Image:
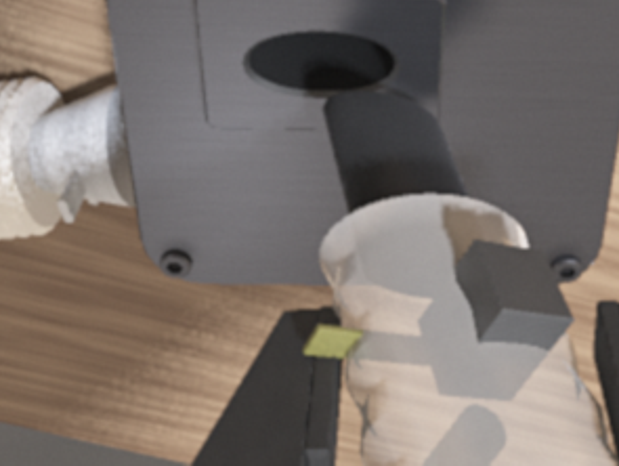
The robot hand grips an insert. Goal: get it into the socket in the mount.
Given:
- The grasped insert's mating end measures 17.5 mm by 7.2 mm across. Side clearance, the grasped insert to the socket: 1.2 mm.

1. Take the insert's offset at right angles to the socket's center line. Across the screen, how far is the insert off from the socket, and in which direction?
9 mm to the right

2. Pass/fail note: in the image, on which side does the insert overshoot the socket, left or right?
Right

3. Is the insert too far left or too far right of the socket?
right

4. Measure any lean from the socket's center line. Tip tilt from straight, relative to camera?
3.7° toward the camera.

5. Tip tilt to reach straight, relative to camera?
3.7° away from the camera.

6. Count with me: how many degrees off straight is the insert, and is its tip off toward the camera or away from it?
3.7 degrees, toward the camera.

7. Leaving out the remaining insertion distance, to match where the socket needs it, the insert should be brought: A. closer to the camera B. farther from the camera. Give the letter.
A

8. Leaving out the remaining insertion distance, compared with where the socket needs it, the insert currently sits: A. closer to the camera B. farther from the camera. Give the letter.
B

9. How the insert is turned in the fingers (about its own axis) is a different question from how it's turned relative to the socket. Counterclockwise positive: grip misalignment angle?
-28.5°

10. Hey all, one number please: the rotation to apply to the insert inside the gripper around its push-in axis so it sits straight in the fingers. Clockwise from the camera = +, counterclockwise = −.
-28.5°

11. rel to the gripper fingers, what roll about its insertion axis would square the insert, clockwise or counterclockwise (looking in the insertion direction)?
counterclockwise

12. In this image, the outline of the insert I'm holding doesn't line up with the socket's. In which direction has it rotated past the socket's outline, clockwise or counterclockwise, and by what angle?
Clockwise, 25.7°.

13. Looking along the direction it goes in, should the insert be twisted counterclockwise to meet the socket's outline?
Yes.

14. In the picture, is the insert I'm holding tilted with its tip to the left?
Yes

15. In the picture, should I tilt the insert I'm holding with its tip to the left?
No

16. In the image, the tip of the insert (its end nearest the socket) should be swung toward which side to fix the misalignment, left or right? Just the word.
right
